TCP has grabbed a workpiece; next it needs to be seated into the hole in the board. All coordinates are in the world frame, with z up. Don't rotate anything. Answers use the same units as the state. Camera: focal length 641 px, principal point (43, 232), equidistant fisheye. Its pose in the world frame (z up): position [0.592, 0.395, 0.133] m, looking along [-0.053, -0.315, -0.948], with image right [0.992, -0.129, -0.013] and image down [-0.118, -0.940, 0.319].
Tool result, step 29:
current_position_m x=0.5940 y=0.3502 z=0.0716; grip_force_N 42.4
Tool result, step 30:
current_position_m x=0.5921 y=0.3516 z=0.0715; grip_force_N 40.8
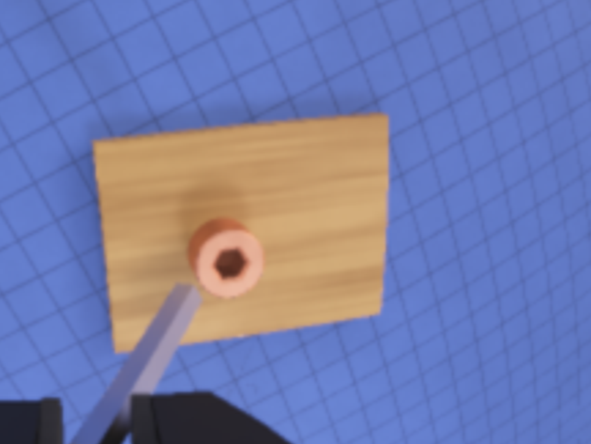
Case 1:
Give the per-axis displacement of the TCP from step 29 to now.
x=-0.0019 y=0.0014 z=-0.0001
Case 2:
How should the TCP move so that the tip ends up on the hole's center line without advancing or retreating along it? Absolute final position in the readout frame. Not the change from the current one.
x=0.6036 y=0.3496 z=0.0715
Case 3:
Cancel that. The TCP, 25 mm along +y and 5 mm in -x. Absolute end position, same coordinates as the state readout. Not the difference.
x=0.5871 y=0.3766 z=0.0715
